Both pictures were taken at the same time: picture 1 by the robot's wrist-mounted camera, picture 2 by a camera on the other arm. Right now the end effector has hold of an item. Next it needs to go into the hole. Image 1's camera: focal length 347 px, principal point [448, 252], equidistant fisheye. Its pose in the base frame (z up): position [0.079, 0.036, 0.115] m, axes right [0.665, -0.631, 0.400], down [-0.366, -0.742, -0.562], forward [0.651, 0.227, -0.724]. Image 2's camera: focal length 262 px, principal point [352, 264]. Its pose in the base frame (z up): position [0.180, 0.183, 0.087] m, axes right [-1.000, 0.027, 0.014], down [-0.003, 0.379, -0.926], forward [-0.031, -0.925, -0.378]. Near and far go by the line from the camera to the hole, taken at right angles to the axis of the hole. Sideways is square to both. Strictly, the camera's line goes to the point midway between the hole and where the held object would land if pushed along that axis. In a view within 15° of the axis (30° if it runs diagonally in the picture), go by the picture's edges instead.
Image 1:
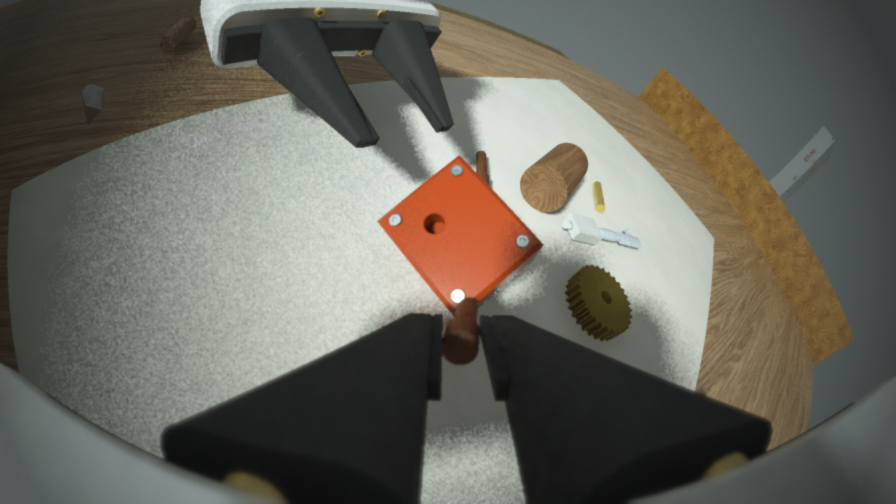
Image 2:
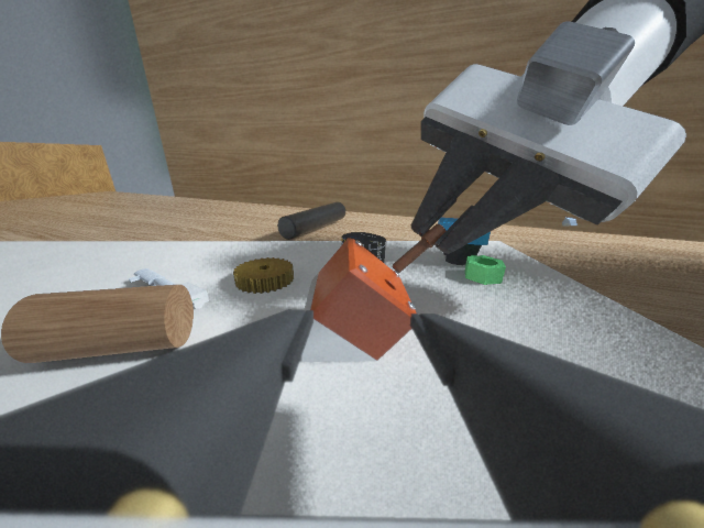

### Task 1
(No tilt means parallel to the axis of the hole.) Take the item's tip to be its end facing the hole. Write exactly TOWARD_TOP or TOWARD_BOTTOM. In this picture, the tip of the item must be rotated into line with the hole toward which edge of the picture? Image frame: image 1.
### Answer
TOWARD_BOTTOM
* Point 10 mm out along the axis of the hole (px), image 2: [405, 269]
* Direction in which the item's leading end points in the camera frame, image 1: [0.11, -0.11, 0.99]
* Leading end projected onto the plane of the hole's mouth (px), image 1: [468, 306]
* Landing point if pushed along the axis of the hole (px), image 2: [393, 270]
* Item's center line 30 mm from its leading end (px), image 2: [433, 236]
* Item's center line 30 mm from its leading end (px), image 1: [461, 338]
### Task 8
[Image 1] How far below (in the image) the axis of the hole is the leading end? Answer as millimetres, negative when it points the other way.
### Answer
28.6
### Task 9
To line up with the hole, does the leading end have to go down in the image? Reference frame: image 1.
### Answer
No
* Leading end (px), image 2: [394, 269]
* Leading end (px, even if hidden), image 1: [467, 306]
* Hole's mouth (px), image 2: [390, 284]
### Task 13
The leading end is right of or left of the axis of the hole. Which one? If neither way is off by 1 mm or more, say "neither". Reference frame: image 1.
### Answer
Right
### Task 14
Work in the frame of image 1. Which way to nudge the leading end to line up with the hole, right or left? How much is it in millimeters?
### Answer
Left, 11.4 mm
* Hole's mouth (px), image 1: [434, 223]
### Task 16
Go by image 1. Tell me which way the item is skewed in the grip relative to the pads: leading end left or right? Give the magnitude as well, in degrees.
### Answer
Right, 6.7 deg
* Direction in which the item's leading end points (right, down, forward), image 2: [-0.76, 0.65, -0.01]
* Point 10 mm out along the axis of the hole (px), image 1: [429, 214]
